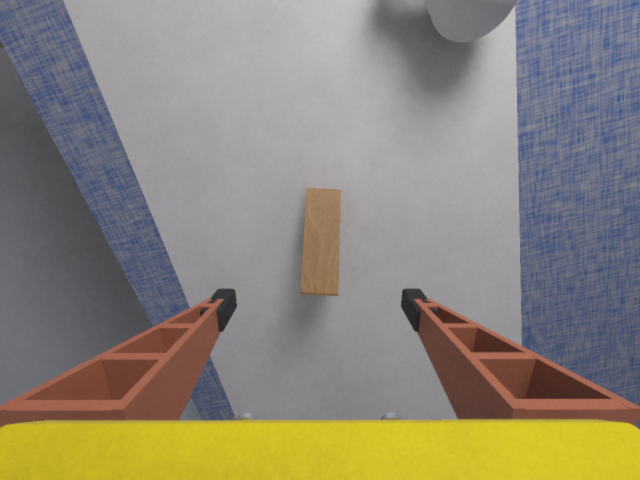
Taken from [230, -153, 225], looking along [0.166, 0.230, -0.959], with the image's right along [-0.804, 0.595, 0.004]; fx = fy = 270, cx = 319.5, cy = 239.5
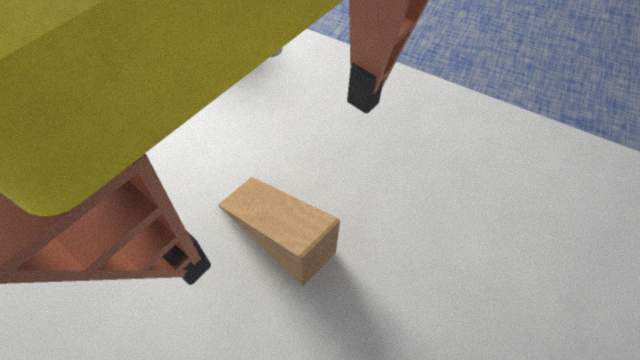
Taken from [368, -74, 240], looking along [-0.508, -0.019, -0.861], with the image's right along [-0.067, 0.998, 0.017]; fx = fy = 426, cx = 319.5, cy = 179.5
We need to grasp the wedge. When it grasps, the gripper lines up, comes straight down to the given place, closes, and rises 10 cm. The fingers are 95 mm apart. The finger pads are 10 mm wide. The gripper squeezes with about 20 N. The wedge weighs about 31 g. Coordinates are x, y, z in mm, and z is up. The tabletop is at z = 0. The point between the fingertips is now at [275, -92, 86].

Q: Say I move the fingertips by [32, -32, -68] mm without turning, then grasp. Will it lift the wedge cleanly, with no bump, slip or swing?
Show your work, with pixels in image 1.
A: Open fingertips: [204, 249] and [321, 249]
Their height above the table: 18 mm
Way in: a finger hits the wedge at [324, 263].
Answer: No

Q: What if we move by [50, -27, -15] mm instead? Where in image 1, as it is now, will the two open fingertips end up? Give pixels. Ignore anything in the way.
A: [155, 299] and [305, 298]

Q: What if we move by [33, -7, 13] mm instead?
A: [175, 333] and [350, 332]

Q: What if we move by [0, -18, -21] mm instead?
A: [227, 261] and [376, 261]

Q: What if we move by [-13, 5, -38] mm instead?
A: [271, 267] and [405, 267]

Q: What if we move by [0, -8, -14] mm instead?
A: [234, 278] and [388, 278]

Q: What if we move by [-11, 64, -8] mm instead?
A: [317, 353] and [462, 353]

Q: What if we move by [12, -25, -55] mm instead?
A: [223, 247] and [349, 247]
